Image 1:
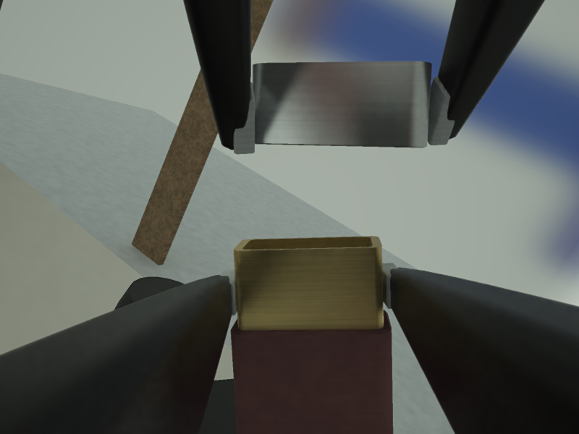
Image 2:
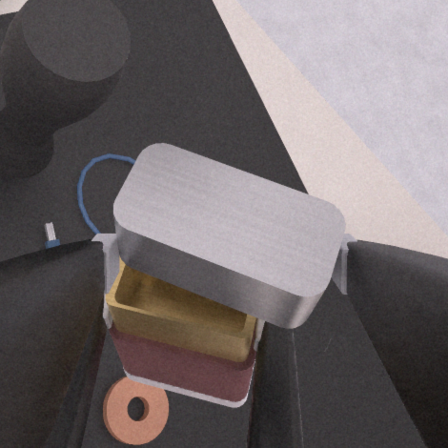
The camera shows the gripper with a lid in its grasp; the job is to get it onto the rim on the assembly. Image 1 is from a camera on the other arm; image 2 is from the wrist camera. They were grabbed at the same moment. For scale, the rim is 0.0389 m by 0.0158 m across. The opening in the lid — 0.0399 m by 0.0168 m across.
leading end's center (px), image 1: (339, 145)
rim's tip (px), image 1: (308, 242)
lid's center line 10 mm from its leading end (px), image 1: (340, 107)
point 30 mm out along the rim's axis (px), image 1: (303, 131)
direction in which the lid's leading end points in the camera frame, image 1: [-0.02, 0.99, 0.15]
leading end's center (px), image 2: (221, 255)
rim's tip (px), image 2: (183, 292)
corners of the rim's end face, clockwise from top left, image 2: (121, 248), (263, 282), (250, 340), (102, 303)
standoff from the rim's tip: 25.8 mm
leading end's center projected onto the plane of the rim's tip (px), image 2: (219, 296)
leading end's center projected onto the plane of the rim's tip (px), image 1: (342, 241)
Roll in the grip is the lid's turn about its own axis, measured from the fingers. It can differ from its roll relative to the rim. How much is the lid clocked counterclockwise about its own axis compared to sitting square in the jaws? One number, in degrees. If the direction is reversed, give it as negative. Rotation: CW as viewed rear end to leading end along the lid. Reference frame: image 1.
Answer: -21
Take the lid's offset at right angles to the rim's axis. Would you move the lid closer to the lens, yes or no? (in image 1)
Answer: Yes
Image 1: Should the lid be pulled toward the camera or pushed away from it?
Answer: pulled
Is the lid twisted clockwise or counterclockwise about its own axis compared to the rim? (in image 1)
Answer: clockwise
